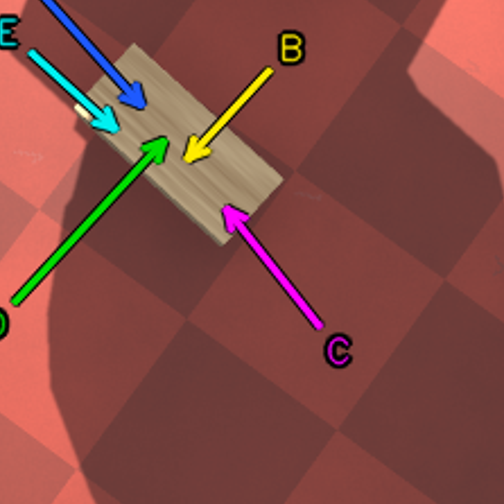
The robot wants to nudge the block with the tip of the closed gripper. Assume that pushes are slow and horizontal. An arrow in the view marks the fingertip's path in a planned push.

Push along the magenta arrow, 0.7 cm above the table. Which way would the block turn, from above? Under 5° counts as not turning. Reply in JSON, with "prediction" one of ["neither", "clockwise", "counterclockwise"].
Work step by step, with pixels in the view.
The push goes from (319, 325) to (227, 209).
In the view, it goes mostly up.
The center of mass is at (178, 146).
The push's line passes through the center of mass.
Pushing up, through the center of mass, slides it with almost no turn.
Answer: {"prediction": "neither"}
